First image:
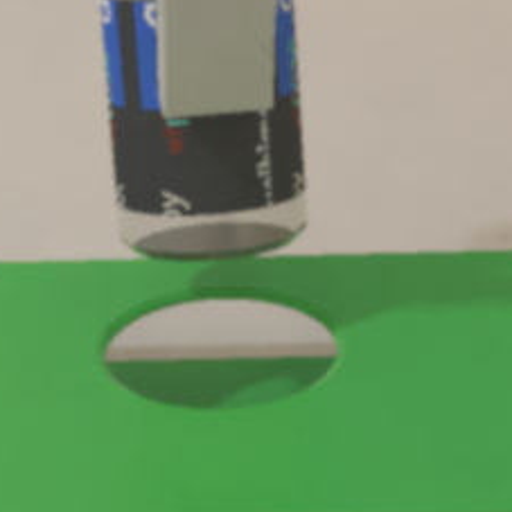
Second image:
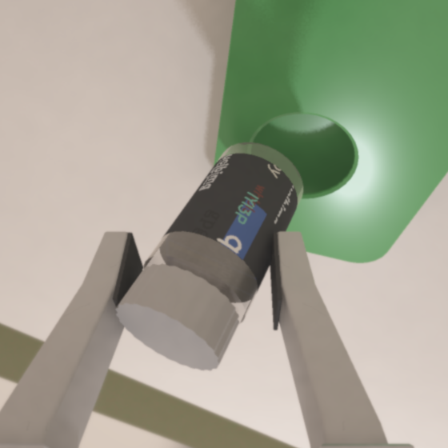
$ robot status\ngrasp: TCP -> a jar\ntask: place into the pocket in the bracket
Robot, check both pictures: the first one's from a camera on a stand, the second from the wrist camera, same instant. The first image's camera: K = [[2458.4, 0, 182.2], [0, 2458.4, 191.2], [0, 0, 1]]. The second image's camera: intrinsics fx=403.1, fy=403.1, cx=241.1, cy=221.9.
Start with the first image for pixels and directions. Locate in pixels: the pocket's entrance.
(221, 345)
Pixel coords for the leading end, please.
(214, 241)
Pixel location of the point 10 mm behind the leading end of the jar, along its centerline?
(209, 181)
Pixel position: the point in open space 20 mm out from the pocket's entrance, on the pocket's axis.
(216, 233)
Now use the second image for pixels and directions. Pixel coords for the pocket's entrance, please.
(301, 159)
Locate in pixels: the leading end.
(262, 176)
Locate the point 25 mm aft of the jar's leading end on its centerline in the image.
(231, 227)
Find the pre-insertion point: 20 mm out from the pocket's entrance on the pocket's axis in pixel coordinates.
(296, 199)
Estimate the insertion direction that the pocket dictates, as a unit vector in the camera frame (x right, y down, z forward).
[0.17, -0.75, 0.64]
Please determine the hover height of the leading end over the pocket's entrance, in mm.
12.3
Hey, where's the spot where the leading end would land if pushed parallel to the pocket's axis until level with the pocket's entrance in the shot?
(266, 153)
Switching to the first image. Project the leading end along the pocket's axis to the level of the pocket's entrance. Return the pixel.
(216, 307)
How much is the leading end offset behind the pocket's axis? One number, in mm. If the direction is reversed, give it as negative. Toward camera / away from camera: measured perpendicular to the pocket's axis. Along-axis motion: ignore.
+12.7
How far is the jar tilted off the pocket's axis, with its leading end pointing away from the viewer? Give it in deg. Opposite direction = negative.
-14
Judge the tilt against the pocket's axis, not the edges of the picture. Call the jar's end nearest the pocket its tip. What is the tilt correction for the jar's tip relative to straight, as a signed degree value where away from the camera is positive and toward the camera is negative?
+14°
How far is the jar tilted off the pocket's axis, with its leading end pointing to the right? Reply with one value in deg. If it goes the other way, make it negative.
+2
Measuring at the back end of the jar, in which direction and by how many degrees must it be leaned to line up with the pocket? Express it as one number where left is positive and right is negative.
-2°
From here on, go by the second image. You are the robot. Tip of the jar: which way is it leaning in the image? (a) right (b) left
a
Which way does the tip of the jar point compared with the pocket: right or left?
Right
